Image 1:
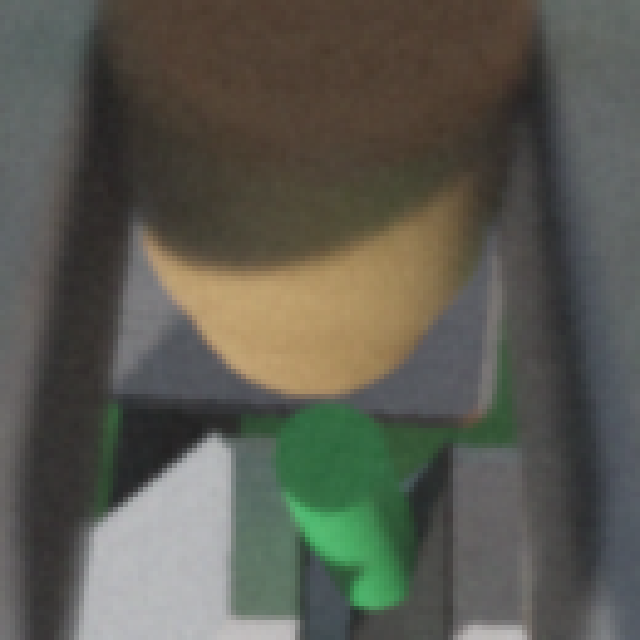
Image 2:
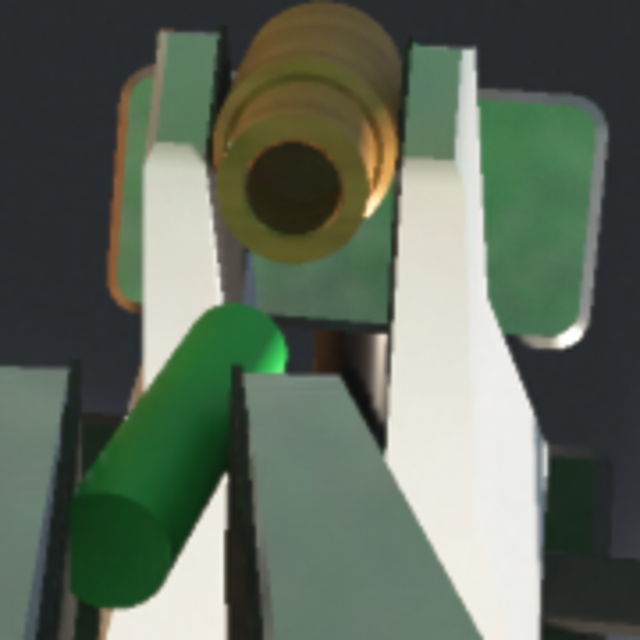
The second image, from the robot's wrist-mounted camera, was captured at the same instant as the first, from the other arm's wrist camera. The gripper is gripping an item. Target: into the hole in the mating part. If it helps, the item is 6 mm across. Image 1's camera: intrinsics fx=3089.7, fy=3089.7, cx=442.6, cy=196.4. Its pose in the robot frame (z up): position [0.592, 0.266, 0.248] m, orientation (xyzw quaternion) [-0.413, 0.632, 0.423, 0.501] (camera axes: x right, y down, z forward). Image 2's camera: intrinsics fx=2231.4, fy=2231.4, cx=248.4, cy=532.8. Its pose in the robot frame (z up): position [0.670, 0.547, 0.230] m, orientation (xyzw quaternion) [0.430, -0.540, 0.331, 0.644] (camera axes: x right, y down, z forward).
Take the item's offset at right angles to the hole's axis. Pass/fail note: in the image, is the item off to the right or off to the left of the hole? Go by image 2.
Off to the left
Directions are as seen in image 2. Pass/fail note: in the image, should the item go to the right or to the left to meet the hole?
To the right
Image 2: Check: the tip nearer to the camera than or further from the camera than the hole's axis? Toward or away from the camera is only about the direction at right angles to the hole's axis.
further
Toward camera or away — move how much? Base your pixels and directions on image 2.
1.4 mm toward the camera.
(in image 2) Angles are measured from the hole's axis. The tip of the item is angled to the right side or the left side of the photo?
It is angled to the right side.
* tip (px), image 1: (329, 457)
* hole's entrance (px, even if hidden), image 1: (314, 269)
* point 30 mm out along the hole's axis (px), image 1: (312, 426)
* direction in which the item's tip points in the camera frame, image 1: [-0.06, -0.29, -0.95]
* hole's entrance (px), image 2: (292, 190)
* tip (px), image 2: (235, 351)
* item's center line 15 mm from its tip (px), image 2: (179, 441)
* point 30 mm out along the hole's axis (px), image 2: (255, 322)
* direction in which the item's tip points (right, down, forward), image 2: [0.19, -0.39, 0.90]
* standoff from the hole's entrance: 32.1 mm
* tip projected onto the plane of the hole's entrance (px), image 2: (279, 205)
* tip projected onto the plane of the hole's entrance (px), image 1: (336, 296)
